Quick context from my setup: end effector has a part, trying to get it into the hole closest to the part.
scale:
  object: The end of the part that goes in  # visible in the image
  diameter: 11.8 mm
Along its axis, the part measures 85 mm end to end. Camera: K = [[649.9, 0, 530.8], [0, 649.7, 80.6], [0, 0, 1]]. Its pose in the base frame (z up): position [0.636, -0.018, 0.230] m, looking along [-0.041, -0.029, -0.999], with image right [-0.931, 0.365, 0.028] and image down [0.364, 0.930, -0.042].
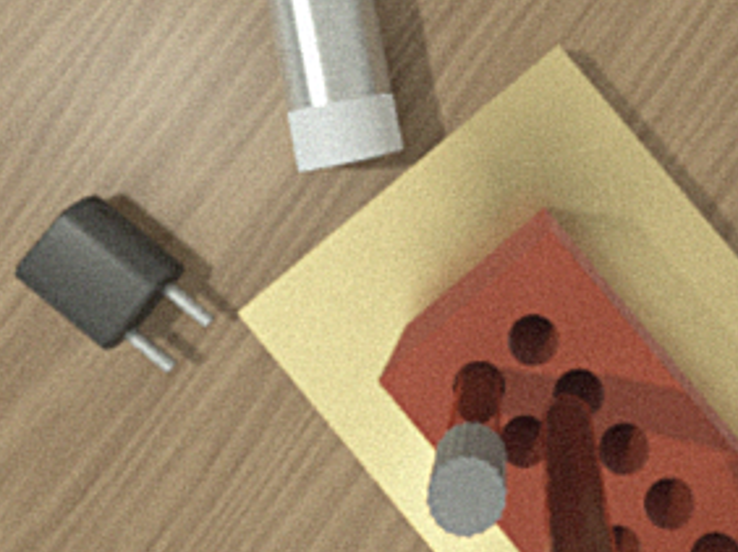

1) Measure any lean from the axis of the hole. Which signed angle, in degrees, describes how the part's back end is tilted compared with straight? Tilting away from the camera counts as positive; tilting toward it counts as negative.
+2°

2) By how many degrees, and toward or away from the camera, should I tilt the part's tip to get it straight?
2 degrees, away from the camera.

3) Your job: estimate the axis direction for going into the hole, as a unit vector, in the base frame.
[0.00, 0.00, -1.00]

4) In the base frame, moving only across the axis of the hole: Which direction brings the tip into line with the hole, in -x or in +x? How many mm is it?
4 mm -x

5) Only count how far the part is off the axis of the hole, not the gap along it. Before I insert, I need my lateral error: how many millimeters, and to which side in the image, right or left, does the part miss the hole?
4 mm, left

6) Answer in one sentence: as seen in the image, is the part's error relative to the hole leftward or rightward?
Its error is leftward.

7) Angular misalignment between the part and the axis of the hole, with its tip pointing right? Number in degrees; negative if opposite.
2

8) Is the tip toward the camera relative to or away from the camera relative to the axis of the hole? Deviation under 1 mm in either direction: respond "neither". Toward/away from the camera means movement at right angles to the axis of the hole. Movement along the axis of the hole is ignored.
Toward
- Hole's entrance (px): (578, 394)
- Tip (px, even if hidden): (566, 416)
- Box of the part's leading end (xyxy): [544, 394, 589, 439]
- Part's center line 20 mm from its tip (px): (572, 467)
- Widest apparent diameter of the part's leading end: 45 px
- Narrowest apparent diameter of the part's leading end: 45 px
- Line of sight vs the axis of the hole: 24°
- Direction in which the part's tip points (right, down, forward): [0.00, 0.00, 1.00]
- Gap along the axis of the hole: 15 mm
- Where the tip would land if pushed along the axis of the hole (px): (561, 389)
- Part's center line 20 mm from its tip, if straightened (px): (574, 463)
